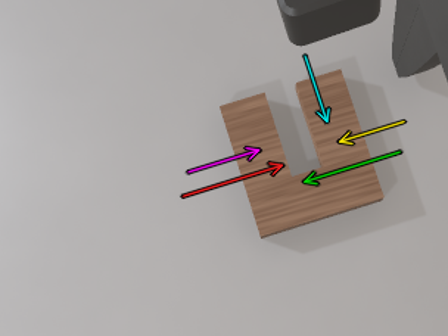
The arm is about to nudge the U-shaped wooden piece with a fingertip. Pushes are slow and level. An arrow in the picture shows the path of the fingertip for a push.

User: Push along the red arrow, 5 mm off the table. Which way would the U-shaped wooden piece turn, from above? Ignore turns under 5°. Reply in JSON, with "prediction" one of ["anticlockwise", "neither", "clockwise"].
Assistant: {"prediction": "neither"}
